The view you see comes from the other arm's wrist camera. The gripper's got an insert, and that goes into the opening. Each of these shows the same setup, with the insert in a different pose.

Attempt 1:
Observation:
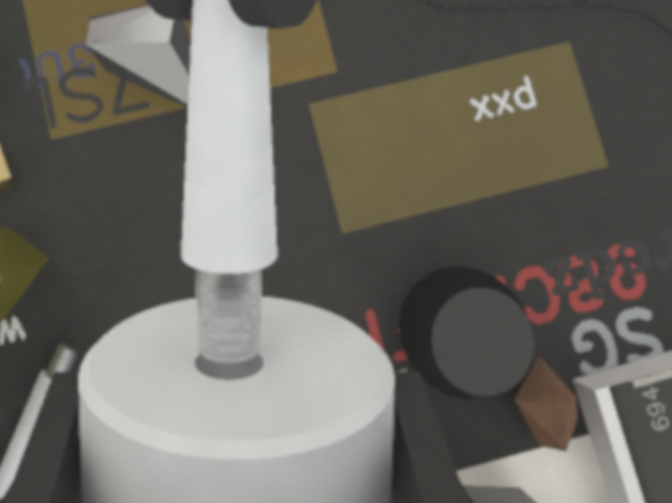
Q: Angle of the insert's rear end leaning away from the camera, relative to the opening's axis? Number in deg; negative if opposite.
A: 0
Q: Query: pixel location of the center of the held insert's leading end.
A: (229, 348)
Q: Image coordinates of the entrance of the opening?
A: (229, 362)
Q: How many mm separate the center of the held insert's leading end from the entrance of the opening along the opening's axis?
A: 2.0 mm

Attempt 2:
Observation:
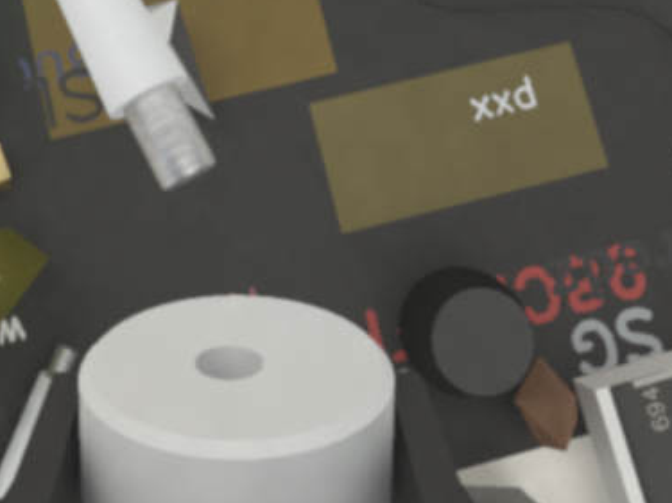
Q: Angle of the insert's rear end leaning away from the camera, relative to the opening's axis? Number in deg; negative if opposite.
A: +22
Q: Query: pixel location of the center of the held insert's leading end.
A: (190, 176)
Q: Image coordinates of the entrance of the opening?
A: (229, 362)
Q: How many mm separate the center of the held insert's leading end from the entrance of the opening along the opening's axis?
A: 21.9 mm

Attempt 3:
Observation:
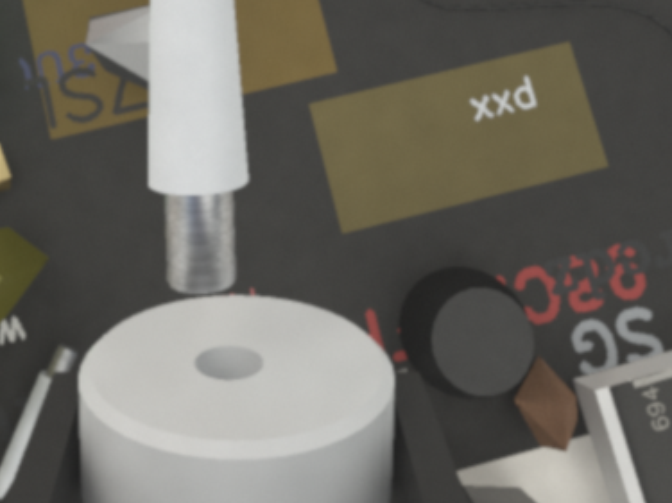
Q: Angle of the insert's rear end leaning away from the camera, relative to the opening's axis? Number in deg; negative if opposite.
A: +2
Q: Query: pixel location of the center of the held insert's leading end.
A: (201, 281)
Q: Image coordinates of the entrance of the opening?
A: (229, 362)
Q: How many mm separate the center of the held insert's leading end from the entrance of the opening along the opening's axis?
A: 12.8 mm
